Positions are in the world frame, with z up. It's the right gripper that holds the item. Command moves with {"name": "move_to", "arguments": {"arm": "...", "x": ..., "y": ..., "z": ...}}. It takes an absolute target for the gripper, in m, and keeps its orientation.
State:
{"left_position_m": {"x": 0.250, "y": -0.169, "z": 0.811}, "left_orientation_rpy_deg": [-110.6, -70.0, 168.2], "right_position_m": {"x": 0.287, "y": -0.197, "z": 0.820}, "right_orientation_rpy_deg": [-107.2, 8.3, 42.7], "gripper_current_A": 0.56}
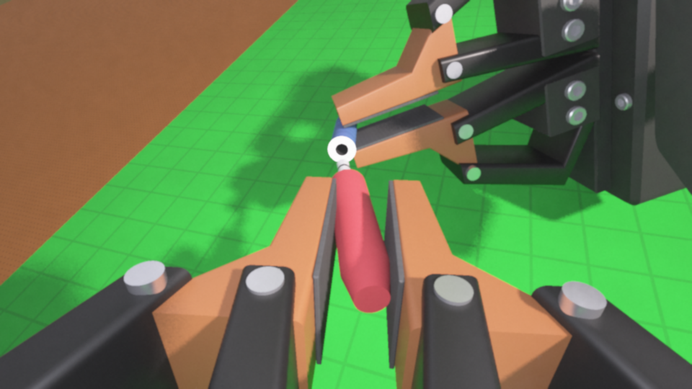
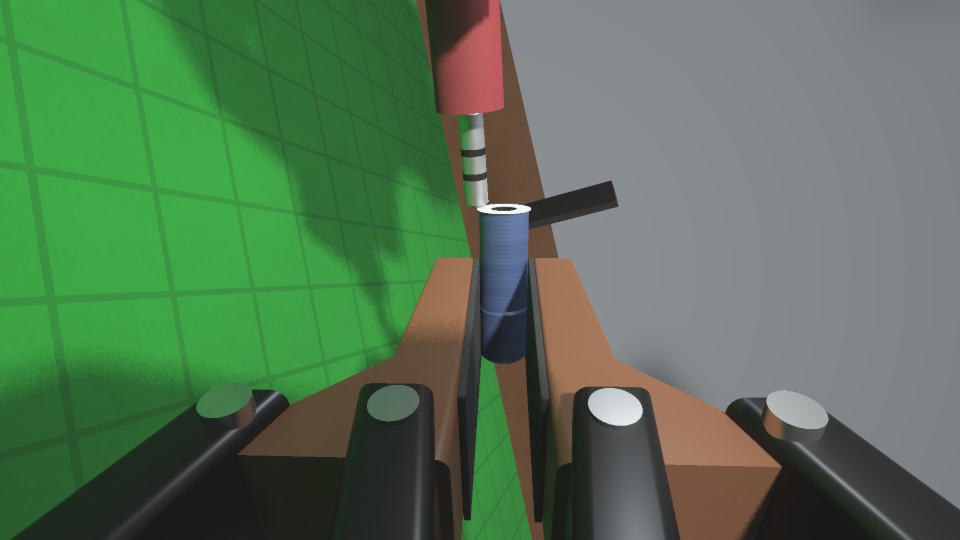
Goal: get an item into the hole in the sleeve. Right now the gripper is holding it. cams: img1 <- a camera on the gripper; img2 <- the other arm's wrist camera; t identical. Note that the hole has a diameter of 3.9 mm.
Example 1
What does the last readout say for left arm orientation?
[-110.6, -70.0, 168.2]
